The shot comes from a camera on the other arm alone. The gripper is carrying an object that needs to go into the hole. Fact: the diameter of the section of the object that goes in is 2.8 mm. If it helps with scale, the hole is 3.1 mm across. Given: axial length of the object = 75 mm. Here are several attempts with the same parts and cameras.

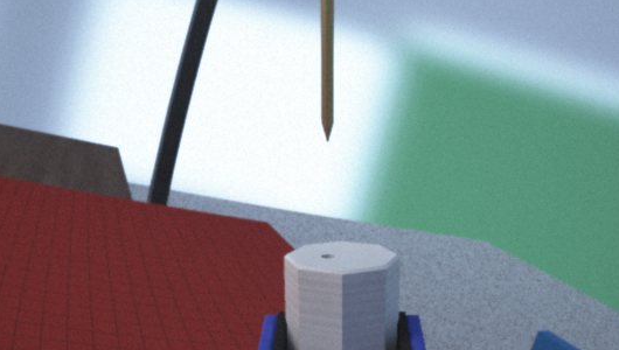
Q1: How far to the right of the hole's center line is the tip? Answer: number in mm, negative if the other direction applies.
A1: 0.0
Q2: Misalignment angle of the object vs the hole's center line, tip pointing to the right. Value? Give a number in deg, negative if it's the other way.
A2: 0
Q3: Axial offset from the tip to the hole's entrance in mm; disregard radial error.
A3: 24.7 mm

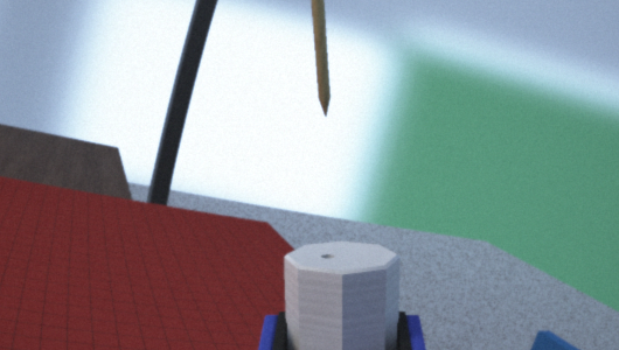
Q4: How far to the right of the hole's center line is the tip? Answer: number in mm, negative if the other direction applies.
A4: -0.4
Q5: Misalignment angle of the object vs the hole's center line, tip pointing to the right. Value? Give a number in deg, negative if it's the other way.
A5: 4
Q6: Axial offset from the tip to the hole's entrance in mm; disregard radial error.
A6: 30.0 mm

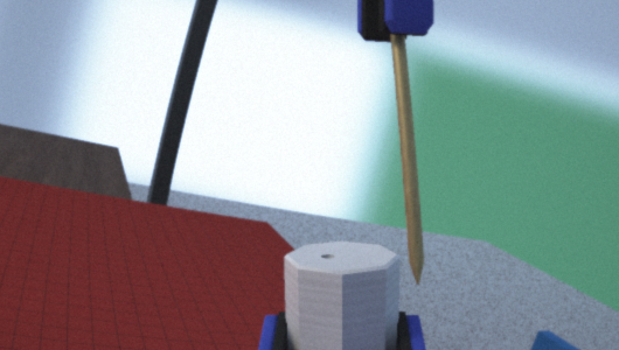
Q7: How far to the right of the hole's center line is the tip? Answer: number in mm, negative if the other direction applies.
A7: 17.8
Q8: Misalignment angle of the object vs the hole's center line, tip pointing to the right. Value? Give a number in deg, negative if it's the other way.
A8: 4
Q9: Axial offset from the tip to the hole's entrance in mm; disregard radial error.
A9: 0.6 mm

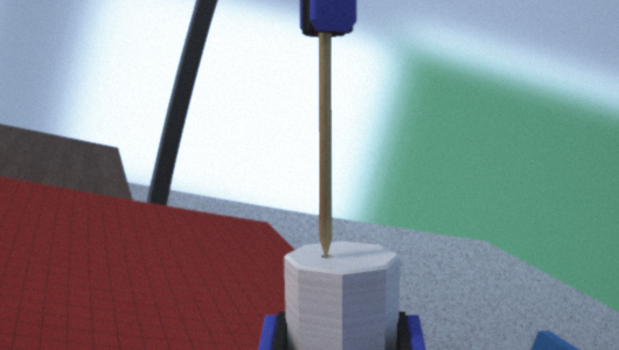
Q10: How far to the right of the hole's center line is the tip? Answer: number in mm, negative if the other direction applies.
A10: -0.5
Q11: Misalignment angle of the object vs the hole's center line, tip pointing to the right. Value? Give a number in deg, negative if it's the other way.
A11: 0
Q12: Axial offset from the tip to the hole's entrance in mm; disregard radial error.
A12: 0.2 mm
